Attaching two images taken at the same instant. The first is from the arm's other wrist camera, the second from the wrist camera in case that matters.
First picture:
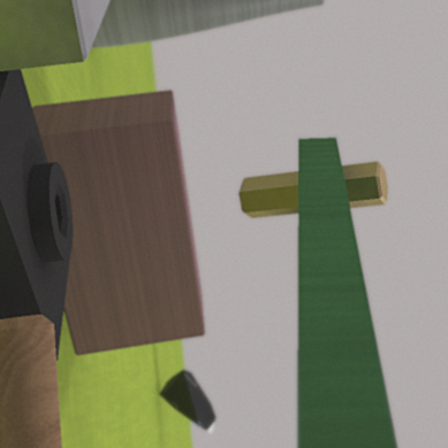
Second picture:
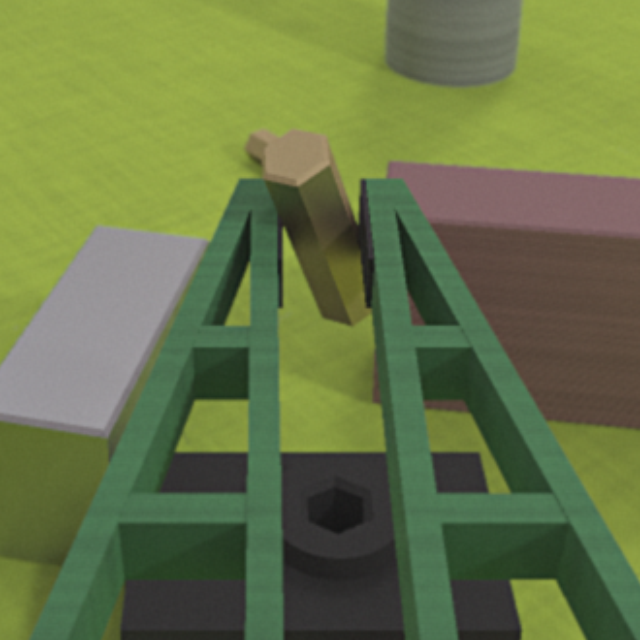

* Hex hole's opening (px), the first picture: [61, 210]
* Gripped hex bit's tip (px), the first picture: [245, 198]
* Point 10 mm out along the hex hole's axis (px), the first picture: [108, 204]
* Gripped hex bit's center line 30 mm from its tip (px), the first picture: [377, 183]
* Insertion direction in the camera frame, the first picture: [-0.99, 0.12, -0.11]
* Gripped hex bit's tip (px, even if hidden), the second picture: [350, 300]
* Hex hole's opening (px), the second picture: [336, 504]
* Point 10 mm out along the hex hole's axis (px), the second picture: [338, 454]
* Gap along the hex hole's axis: 40.3 mm
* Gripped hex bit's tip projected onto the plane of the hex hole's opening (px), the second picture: [341, 521]
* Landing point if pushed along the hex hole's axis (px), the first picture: [61, 223]

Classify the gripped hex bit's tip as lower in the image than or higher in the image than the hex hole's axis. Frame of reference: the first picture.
Lower

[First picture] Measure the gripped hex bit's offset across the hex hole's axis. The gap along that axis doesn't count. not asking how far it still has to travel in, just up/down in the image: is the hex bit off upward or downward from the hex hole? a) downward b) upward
a

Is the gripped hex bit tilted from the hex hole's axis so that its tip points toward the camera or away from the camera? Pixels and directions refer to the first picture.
Away

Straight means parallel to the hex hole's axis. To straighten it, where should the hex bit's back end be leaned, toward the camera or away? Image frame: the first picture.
It should be leaned away from the camera.

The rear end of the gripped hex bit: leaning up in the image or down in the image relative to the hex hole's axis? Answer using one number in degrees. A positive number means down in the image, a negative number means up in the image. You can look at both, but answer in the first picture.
1
